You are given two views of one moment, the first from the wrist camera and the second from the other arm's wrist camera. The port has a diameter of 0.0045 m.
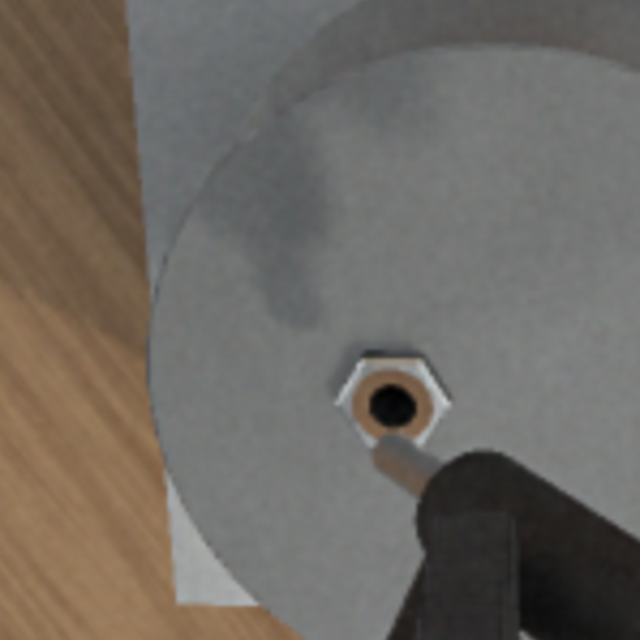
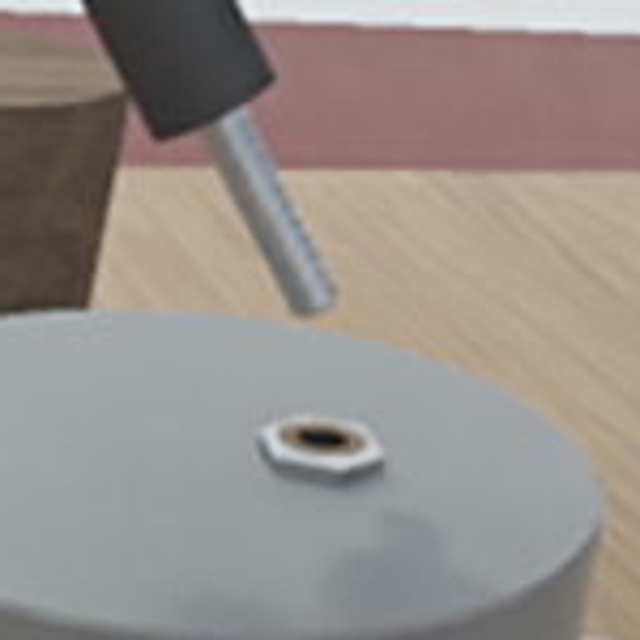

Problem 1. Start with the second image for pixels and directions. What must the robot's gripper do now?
Swing the held banana plug's rear end 32° right, pivoting on its tip. Move the held banana plug 1 mm right. Then guide it straight in.

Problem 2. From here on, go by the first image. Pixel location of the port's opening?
(392, 406)

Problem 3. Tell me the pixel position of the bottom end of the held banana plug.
(390, 452)

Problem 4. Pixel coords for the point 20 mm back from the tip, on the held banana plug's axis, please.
(486, 520)

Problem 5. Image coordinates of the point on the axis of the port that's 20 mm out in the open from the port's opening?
(359, 503)

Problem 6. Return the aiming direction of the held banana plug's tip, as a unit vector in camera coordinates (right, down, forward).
[-0.48, -0.28, 0.83]

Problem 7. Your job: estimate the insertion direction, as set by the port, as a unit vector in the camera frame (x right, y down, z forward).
[0.05, -0.43, 0.90]

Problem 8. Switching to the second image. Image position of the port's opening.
(322, 438)

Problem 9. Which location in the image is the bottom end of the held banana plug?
(318, 310)

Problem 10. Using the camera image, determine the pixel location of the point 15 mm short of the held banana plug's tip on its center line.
(232, 143)

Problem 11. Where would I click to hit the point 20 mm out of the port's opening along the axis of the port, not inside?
(348, 202)

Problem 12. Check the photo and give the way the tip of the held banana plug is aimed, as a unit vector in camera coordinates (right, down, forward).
[0.45, 0.84, 0.30]

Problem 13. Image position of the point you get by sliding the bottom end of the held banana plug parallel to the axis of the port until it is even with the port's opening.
(304, 438)

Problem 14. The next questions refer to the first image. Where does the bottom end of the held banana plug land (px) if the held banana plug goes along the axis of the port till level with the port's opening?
(407, 401)

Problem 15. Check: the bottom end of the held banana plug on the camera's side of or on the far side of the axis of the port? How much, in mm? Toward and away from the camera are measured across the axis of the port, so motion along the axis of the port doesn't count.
1 mm to the camera's side

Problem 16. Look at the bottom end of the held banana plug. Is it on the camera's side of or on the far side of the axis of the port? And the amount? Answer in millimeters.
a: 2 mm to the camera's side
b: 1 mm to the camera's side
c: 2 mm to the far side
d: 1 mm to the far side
b

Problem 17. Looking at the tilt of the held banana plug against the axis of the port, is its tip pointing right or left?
Left

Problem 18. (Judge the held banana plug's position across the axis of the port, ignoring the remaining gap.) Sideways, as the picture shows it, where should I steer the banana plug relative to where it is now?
Further left

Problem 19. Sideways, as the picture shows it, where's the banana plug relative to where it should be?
Too far right
